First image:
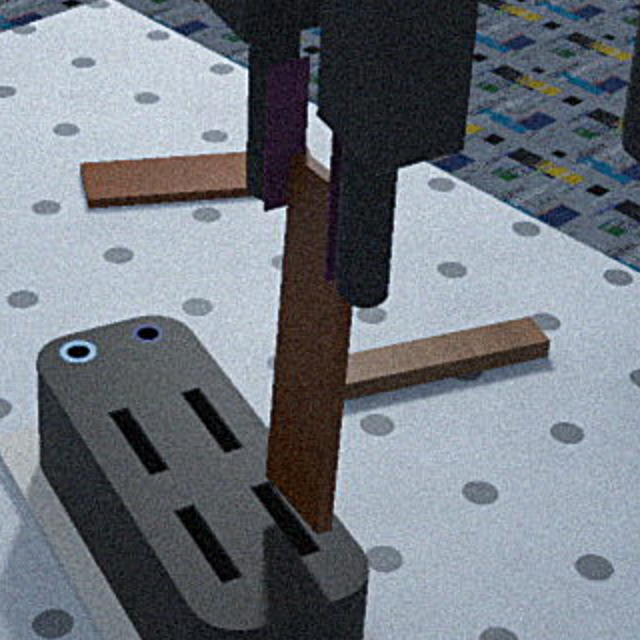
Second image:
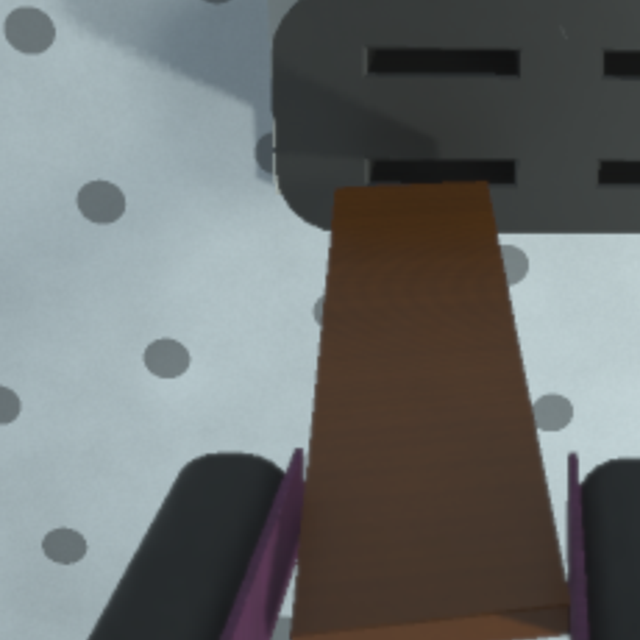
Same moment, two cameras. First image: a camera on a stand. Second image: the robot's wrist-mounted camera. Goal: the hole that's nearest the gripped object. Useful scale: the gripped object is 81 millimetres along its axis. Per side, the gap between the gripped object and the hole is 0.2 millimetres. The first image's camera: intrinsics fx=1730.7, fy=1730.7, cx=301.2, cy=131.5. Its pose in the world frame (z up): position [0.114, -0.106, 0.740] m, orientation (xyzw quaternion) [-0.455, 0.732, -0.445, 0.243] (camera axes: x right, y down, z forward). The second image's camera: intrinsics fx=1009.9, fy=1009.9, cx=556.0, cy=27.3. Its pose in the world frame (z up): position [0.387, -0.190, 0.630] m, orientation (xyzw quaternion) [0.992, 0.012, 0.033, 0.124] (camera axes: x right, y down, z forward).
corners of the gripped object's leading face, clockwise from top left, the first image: x=265, y=477, x=279, y=473, x=331, y=531, x=316, y=535
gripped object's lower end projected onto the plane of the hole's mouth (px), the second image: x=415, y=175
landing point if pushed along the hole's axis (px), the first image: x=295, y=529
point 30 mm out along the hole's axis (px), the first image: x=290, y=414
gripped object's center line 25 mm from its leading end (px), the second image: x=416, y=279
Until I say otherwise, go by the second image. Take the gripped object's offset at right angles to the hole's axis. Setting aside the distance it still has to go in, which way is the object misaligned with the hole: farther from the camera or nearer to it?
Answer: Farther
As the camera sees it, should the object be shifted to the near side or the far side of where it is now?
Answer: the near side
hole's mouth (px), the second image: x=442, y=172
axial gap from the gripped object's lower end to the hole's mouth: 7.7 mm
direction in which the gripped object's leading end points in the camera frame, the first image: [-0.08, 0.92, 0.37]
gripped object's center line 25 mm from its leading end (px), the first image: x=306, y=408
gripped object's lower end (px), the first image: x=297, y=503
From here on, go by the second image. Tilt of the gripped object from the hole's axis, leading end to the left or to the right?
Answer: left
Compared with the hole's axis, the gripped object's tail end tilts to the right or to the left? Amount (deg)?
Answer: 6 degrees right
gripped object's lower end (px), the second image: x=412, y=194
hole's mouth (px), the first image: x=284, y=518
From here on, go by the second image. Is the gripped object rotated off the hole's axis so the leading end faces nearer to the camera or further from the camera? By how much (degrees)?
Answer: 4 degrees nearer
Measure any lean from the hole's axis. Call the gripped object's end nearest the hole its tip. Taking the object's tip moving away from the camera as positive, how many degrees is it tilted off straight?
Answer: -4°
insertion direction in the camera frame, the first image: [-0.05, 0.87, 0.49]
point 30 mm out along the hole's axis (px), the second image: x=432, y=254
